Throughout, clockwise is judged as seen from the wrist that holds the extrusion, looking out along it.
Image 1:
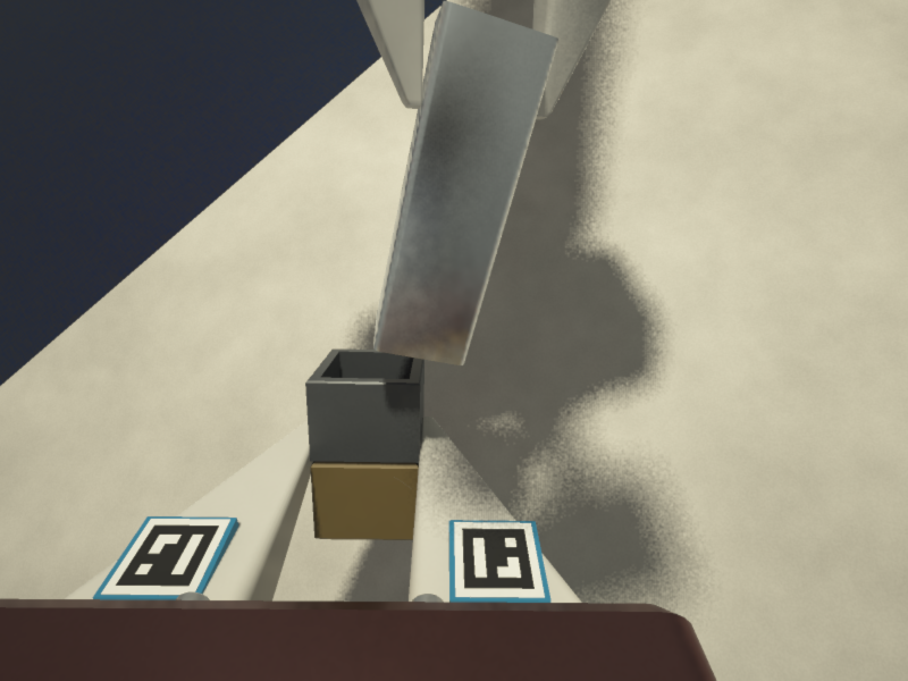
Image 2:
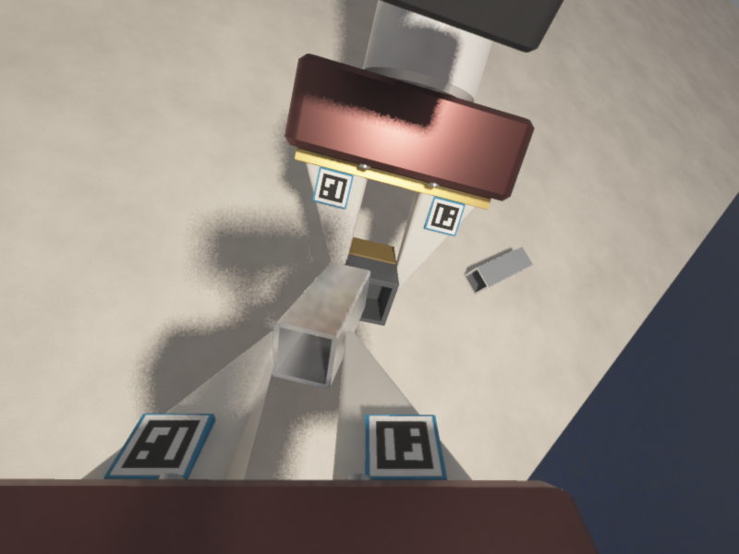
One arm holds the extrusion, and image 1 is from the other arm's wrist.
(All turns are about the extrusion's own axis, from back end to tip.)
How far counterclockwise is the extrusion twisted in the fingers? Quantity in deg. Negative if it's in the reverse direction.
-9
